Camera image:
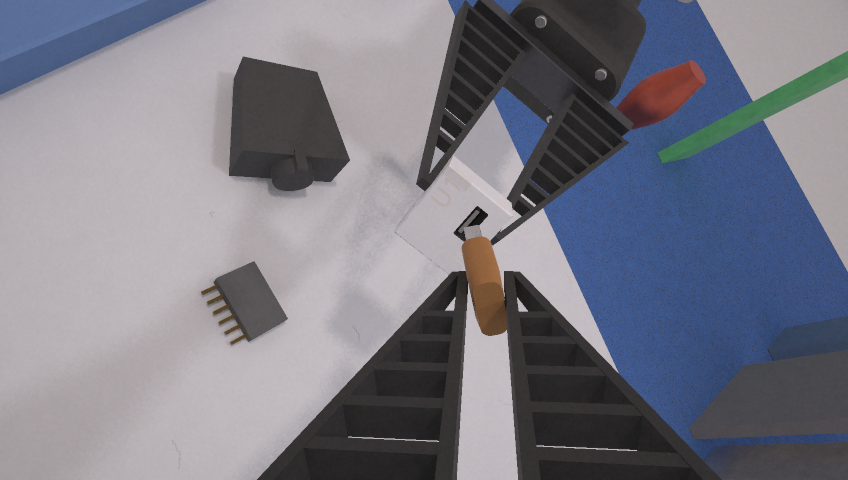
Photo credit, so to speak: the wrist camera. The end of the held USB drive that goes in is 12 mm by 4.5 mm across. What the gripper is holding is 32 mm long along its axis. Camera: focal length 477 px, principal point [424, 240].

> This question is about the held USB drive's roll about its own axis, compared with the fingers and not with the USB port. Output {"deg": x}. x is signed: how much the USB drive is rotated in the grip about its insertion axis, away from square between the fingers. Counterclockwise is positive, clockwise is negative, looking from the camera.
{"deg": 9}
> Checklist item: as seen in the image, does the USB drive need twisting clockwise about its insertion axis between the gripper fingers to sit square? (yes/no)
Yes
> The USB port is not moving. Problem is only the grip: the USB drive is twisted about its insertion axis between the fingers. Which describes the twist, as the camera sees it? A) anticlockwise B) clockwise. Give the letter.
A
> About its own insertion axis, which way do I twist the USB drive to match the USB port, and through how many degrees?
Clockwise, through 50 degrees.
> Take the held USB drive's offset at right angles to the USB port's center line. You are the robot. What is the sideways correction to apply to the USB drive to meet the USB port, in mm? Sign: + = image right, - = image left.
-1.9 mm
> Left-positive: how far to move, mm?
1.9 mm
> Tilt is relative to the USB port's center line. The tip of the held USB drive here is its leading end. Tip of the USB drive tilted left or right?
Left
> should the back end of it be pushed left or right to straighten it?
left
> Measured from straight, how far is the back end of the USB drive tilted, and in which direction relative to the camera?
8°, away from the camera
